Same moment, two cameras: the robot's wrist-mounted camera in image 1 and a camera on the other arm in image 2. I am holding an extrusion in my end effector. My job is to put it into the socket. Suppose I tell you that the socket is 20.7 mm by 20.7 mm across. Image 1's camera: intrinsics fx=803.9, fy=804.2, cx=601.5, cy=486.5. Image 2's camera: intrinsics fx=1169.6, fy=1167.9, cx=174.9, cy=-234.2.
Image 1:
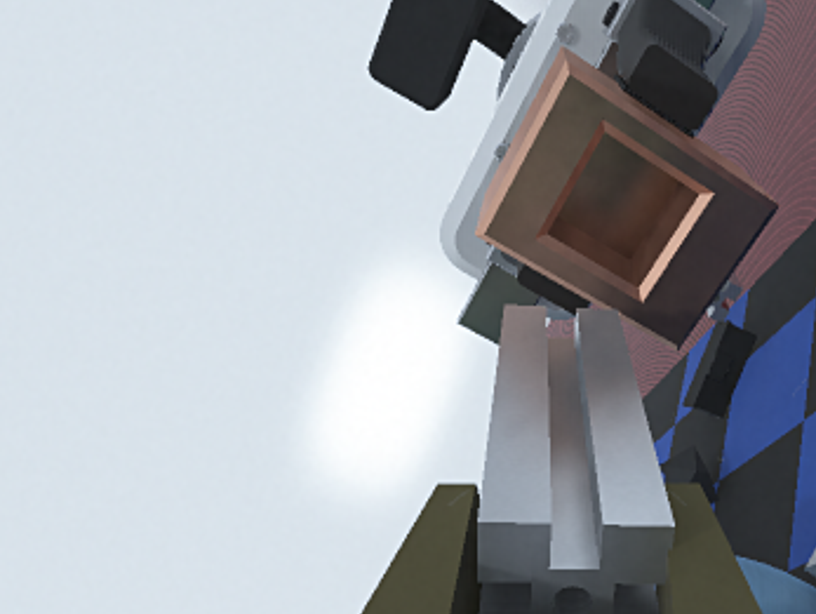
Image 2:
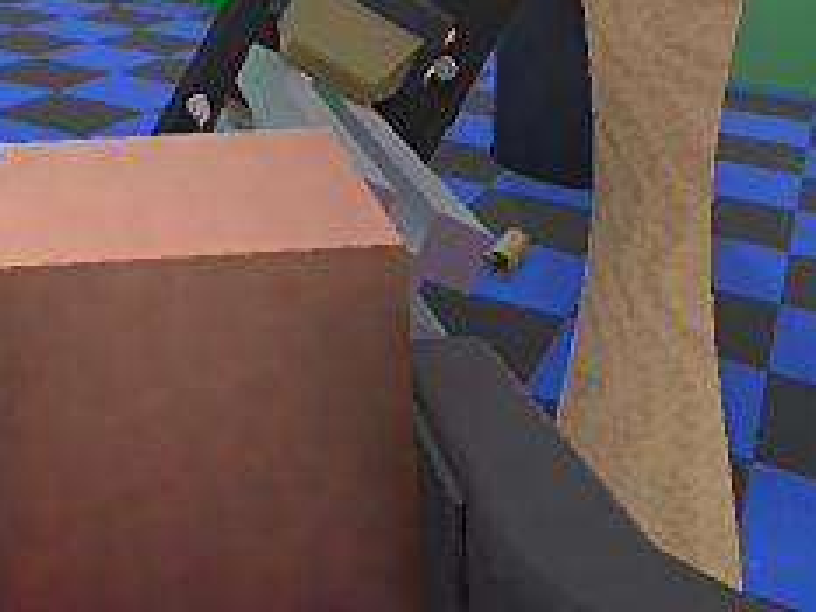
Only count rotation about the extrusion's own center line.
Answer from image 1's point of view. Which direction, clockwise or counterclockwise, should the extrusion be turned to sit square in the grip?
counterclockwise
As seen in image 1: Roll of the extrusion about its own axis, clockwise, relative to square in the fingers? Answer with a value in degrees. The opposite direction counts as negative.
4
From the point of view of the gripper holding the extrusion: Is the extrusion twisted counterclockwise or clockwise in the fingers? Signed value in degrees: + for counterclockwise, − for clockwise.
-4
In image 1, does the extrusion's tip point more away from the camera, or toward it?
away
